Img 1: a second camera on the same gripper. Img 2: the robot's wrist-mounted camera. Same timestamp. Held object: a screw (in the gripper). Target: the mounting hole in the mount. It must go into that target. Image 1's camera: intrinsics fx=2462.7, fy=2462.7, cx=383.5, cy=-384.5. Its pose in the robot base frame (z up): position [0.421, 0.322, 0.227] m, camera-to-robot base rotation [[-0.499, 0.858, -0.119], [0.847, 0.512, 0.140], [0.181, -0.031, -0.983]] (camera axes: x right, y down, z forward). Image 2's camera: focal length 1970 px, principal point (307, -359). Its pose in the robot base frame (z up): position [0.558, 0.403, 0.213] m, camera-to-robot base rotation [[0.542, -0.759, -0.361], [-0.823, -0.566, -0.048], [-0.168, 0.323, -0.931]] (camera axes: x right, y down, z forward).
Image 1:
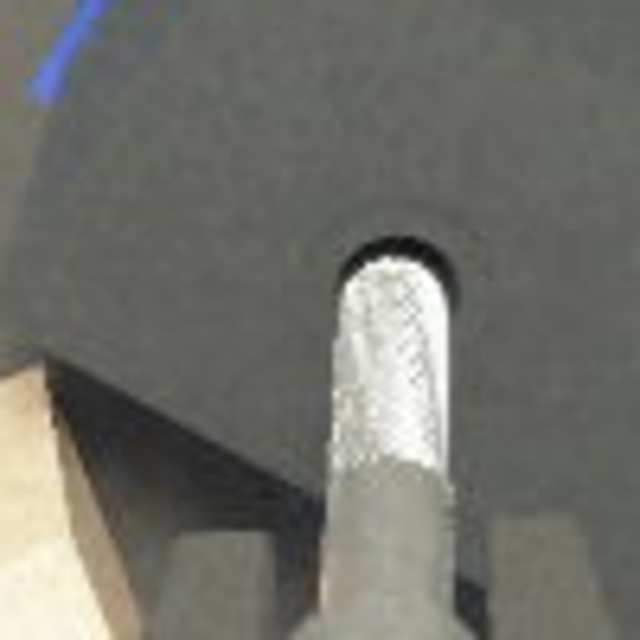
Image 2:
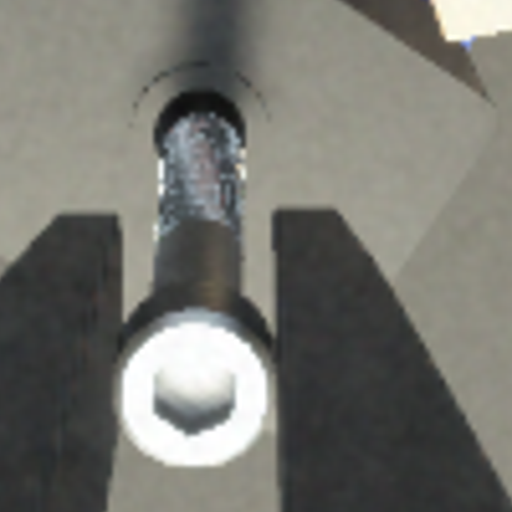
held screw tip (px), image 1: (393, 306)
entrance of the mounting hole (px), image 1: (398, 292)
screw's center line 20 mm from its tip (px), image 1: (389, 452)
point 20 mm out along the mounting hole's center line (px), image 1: (398, 453)
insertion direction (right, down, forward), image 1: [0.01, -0.27, 0.96]
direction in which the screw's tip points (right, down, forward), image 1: [0.02, -0.21, 0.98]
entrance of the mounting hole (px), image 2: (200, 134)
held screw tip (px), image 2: (202, 149)
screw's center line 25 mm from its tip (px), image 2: (199, 252)
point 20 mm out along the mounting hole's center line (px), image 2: (195, 197)
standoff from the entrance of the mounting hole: 2.9 mm
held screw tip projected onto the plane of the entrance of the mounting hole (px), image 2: (203, 141)
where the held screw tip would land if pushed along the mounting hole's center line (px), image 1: (393, 284)

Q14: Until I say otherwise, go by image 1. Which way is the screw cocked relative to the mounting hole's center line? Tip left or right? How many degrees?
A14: 1 deg right

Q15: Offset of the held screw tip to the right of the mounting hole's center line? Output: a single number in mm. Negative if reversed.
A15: -0.4

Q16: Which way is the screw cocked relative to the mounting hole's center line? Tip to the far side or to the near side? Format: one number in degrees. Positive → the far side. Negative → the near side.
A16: 4

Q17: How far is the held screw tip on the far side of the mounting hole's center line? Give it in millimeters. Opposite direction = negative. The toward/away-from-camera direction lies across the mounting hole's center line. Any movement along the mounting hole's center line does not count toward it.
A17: -0.7

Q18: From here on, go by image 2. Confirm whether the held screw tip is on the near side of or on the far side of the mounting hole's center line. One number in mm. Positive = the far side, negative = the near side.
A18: 0.7

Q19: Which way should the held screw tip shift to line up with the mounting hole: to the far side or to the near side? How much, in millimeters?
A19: 0.7 mm to the near side

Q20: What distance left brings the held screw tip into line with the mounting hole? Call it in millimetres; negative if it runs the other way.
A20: 0.4
